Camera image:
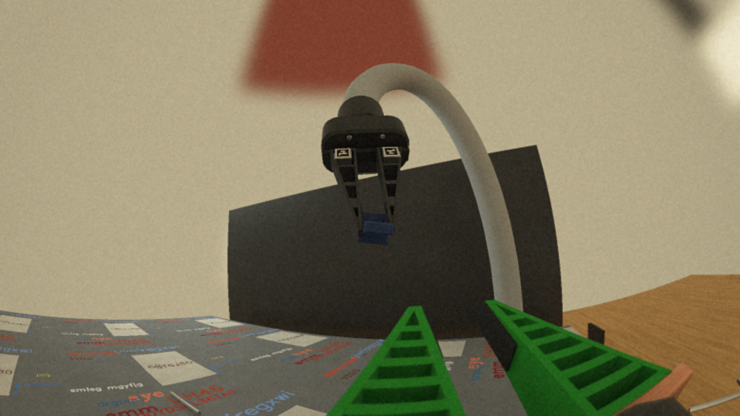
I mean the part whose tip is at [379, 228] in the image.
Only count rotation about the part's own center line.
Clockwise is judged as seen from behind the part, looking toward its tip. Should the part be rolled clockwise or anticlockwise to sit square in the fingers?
clockwise
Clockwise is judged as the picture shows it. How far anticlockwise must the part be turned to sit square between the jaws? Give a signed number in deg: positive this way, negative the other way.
9.2
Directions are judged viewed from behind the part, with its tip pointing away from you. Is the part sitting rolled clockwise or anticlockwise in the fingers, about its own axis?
anticlockwise
